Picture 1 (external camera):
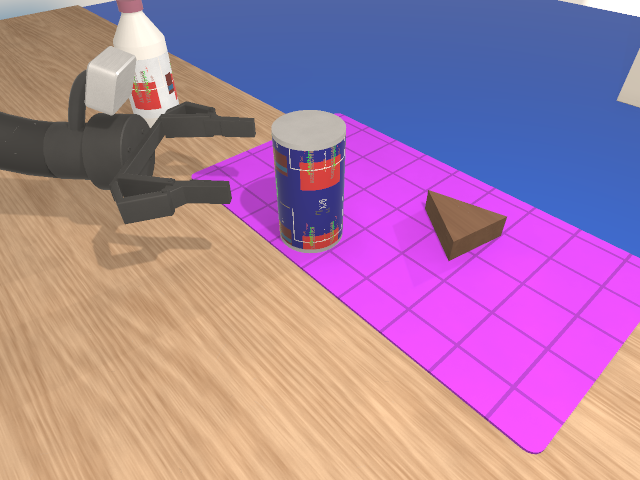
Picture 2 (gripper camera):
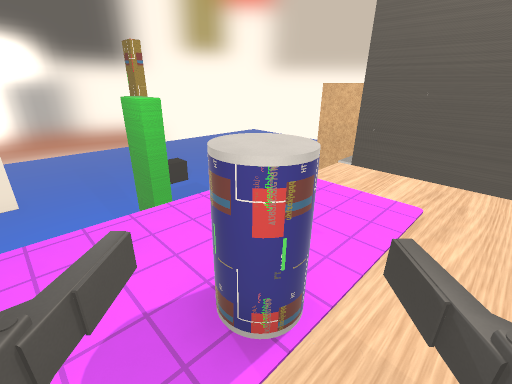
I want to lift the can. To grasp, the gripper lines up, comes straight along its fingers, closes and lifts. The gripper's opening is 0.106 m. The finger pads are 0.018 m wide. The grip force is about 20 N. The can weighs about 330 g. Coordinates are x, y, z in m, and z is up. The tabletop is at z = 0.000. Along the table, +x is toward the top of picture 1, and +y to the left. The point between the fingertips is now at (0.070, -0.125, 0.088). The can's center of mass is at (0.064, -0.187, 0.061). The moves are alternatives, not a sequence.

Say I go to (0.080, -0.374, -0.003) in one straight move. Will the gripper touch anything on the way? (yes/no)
yes

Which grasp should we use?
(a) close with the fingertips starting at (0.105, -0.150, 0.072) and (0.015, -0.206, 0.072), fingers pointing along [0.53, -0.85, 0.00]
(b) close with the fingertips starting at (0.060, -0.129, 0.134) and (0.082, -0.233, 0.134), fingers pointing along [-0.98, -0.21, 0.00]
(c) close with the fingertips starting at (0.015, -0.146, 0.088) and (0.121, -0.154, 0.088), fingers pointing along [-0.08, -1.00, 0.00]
(a)

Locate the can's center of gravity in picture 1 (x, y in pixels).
(310, 184)
